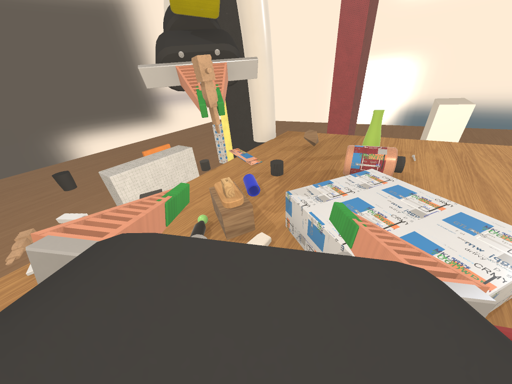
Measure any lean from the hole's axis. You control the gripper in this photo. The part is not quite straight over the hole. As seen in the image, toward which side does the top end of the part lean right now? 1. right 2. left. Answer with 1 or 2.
2
